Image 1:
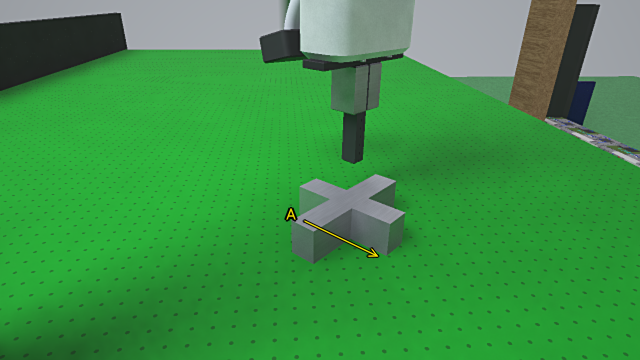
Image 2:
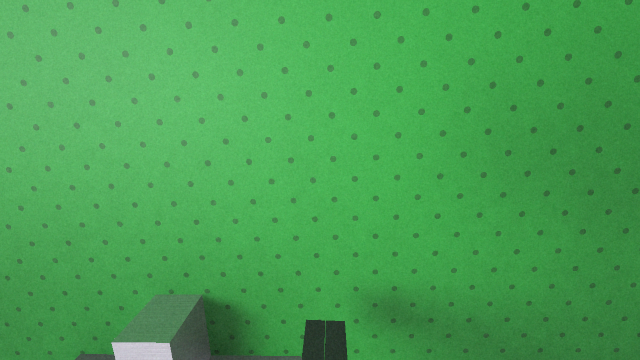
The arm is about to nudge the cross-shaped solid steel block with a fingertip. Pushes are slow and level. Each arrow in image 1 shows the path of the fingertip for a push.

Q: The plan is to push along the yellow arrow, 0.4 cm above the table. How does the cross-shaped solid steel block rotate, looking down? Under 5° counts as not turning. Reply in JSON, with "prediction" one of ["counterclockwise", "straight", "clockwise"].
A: {"prediction": "counterclockwise"}
